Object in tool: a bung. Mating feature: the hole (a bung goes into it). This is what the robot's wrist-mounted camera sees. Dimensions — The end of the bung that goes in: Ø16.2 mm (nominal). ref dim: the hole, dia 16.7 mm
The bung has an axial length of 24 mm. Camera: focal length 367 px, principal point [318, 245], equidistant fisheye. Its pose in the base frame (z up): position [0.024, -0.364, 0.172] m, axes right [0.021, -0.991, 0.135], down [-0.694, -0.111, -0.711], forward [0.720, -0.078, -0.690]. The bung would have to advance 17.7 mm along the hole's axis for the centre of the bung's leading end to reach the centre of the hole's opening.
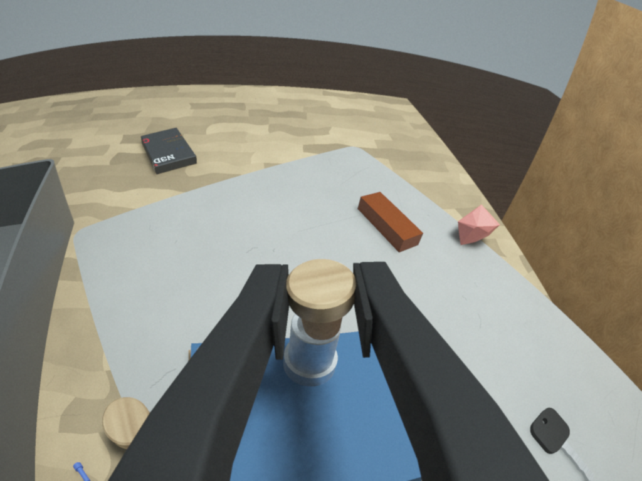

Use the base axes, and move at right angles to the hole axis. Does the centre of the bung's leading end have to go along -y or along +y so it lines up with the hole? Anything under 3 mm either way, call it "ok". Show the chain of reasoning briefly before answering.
Move right ≈ -2.3 mm, along [-0.12, -0.99, 0.04]
Move to the far side ≈ 14.9 mm, along [0.99, -0.13, -0.11]
y: -2.3 × -0.99 + 14.9 × -0.13 = 0.3 mm
Answer: ok
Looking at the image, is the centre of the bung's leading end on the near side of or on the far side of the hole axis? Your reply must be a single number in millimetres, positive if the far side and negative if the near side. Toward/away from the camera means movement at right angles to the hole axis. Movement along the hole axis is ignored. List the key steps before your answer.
Leading end at [322, 325], hole at [316, 324]
Gap along the axis ≈ 17.7 mm
Pushed straight in, it lands at [316, 352]
Its miss has a component of 27.7 px to the near side
Scale that way ≈ 1.86 px/mm
Offset = 27.7 / 1.86 = 14.9 mm
Answer: -14.9
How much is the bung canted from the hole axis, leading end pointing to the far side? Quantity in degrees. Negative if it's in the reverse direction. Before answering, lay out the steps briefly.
Leading end at [322, 325]
20 mm back along its center line: [321, 288]
If it were straight, that would be at [329, 286]
The difference has a component of 2.4 px to the near side
At about 2.09 px/mm, that's 2.4 / 2.09 = 1.1 mm
Its rear end leans asin(1.1 / 20) = 3° that way, so its leading end points to the far side
Answer: 3
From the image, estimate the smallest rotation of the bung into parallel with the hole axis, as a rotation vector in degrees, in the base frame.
[8, 2, -1]
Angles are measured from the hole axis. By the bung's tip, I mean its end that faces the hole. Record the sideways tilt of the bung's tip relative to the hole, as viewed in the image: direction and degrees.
Right, 7°
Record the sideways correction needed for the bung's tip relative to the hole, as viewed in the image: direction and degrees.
Left, 7°
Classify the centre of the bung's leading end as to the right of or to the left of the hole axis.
Right
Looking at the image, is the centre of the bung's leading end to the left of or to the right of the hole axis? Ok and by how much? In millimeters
Right, 2.3 mm
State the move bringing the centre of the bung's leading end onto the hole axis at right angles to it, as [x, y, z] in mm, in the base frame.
[15.0, 0.4, -1.7]
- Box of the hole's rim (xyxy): [297, 310, 335, 339]
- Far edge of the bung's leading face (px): [324, 311]
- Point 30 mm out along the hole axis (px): [324, 273]
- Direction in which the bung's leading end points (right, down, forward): [0.02, 0.77, 0.64]
